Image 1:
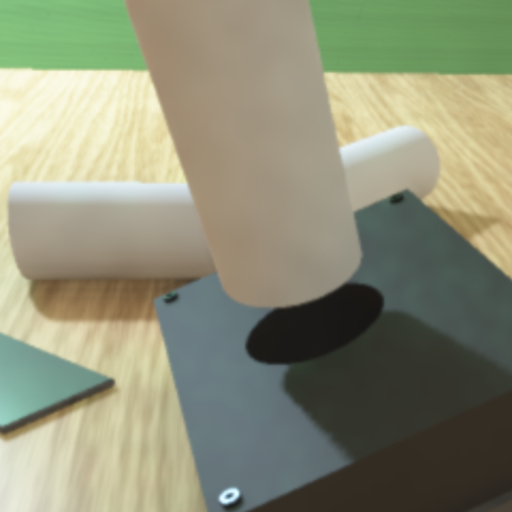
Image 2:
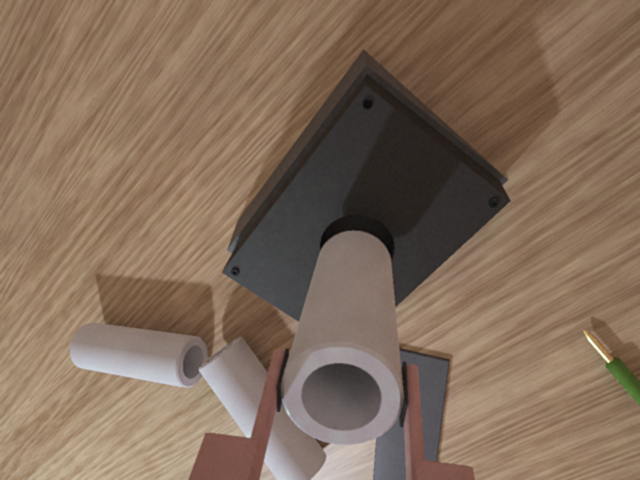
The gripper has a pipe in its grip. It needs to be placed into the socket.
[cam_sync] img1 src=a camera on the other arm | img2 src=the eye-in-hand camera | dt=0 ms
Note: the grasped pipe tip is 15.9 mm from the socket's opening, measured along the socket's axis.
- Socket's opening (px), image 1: (314, 322)
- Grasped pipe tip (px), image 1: (291, 265)
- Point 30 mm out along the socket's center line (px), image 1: (269, 213)
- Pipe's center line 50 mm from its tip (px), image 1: (233, 55)
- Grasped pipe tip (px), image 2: (354, 265)
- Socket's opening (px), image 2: (357, 248)
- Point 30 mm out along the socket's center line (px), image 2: (353, 281)
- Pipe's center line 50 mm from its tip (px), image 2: (349, 315)
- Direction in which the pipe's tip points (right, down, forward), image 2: [0.10, -0.33, 0.94]
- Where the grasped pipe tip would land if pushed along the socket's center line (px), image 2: (355, 248)
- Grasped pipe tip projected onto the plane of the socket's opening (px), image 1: (314, 320)

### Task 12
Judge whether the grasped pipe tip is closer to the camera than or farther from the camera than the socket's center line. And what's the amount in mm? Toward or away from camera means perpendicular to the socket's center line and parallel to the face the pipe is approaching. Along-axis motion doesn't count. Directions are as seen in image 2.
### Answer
Farther, 0.5 mm

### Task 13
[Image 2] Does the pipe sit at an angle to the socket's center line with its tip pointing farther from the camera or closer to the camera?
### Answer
Farther
